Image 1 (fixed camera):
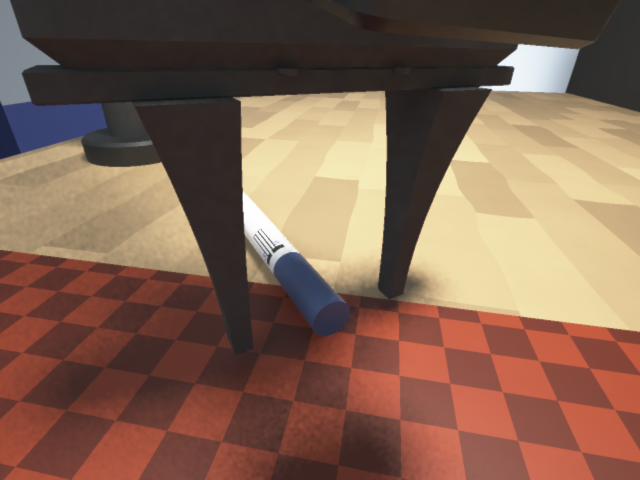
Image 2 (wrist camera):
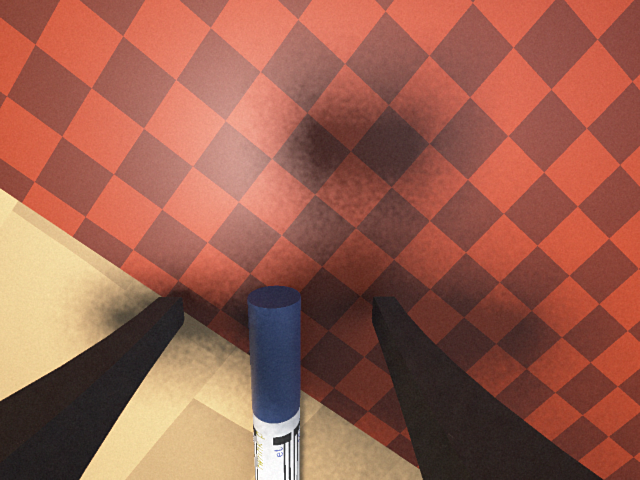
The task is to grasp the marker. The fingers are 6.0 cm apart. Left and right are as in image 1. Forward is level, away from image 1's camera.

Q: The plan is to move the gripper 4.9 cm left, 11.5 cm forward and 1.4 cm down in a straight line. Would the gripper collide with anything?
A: Yes
